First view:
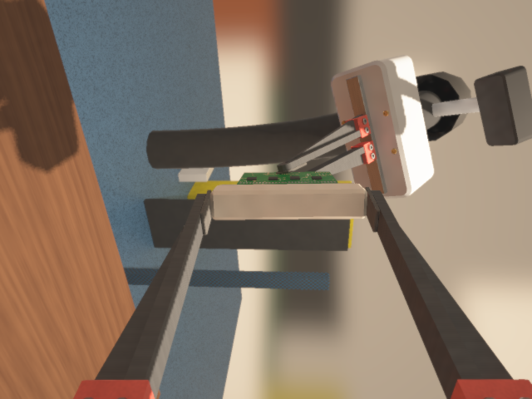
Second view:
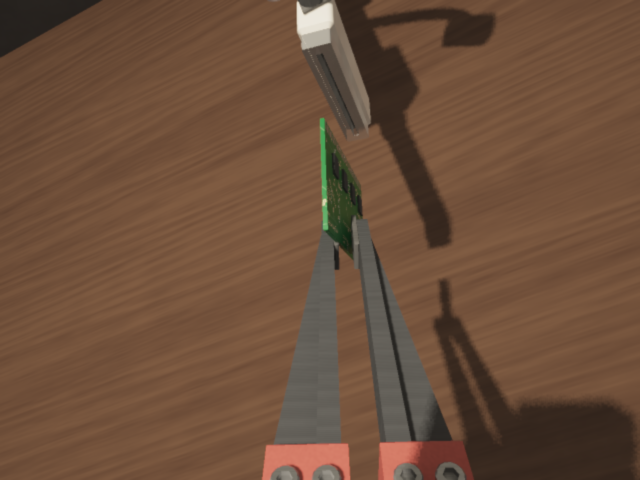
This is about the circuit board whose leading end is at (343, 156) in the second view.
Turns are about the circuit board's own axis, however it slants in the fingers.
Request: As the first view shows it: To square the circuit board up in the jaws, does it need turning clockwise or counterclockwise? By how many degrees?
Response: 15 degrees counterclockwise
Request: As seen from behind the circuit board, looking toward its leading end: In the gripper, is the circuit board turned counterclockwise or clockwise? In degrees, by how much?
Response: 15 degrees counterclockwise
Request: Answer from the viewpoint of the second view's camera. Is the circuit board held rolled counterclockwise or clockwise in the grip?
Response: counterclockwise
